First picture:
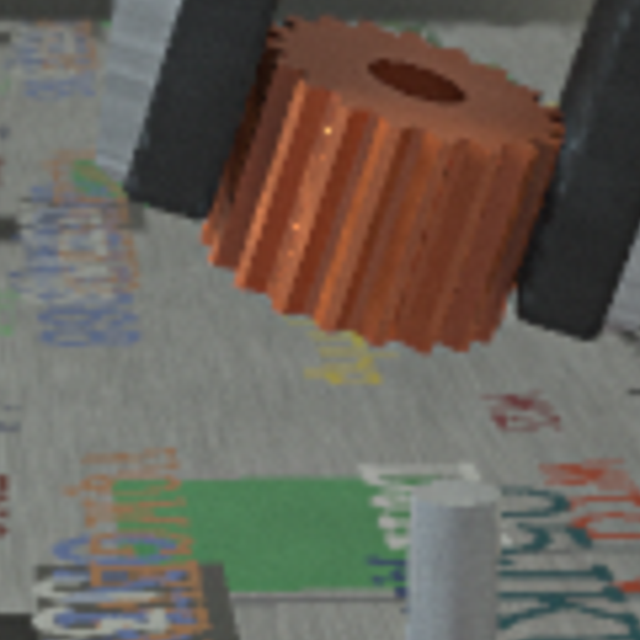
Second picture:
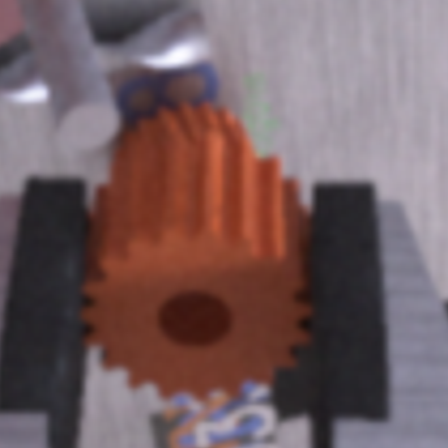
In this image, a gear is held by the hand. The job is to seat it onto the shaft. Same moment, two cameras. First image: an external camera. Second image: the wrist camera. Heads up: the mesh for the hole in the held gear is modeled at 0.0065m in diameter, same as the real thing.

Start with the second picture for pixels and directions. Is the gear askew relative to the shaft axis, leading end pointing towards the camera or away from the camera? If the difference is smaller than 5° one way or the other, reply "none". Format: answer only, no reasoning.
Away
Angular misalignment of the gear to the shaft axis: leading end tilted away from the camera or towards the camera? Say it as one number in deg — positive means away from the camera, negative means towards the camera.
12
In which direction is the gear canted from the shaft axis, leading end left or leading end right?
Right
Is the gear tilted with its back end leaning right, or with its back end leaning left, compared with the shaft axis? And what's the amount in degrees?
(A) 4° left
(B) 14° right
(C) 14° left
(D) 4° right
C
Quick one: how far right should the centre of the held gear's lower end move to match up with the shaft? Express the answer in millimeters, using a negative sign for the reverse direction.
-6.9
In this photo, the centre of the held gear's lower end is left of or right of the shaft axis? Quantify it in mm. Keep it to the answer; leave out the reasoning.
Right, 6.9 mm
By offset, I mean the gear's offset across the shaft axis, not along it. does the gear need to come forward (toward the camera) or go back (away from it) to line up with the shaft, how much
forward, 1.8 mm
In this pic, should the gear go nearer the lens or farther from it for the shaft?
Nearer
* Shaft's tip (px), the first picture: (455, 492)
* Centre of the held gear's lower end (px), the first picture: (350, 278)
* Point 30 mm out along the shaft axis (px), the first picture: (469, 30)
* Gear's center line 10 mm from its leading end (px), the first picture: (398, 137)
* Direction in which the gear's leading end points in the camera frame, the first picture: [-0.30, 0.89, 0.35]
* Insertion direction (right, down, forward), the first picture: [-0.02, 0.98, 0.22]
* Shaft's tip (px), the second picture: (88, 126)
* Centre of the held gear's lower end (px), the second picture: (198, 218)
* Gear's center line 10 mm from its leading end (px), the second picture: (196, 290)
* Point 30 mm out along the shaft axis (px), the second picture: (167, 367)
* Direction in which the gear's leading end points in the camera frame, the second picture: [0.05, -0.64, 0.76]
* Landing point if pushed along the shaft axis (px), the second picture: (161, 115)
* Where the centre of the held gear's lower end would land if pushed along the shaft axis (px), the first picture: (345, 489)
